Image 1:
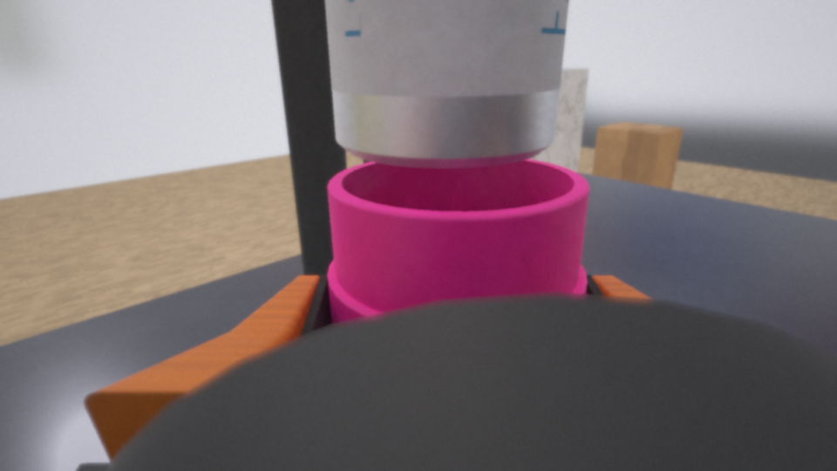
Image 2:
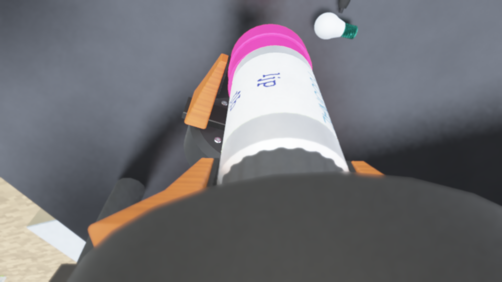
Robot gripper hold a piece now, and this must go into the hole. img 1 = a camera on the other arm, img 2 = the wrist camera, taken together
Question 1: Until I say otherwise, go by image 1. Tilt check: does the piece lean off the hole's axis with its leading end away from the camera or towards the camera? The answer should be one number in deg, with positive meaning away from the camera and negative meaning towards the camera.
+1
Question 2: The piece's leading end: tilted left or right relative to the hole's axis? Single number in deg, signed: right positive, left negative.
-1
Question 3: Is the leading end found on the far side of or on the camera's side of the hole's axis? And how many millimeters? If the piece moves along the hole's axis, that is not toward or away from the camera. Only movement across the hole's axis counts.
far side, 6 mm
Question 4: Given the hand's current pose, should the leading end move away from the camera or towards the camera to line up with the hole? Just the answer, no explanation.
towards
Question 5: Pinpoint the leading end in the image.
[443, 145]
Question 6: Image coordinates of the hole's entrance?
[455, 176]
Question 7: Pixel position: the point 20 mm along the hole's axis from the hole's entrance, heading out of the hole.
[456, 64]
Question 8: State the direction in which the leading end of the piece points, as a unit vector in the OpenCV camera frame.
[0.01, 0.93, 0.37]
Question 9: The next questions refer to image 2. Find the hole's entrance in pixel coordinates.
[271, 89]
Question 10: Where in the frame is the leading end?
[272, 83]
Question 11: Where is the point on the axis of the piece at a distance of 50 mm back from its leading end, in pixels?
[278, 144]
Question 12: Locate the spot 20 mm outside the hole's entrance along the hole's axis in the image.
[272, 108]
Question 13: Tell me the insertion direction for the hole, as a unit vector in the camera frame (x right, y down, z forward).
[0.03, -0.60, 0.80]
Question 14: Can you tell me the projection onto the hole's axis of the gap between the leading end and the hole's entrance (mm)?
5 mm
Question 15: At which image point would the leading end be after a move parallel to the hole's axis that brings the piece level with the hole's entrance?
[272, 79]
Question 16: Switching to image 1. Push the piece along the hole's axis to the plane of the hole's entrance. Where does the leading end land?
[443, 170]
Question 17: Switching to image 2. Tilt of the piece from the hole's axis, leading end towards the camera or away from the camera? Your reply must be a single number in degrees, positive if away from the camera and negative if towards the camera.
-1
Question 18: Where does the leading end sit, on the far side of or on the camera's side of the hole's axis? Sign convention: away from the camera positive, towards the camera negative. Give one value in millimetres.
-6
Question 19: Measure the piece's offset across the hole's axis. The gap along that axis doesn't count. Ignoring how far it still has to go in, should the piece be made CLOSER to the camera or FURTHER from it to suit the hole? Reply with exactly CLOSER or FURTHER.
FURTHER
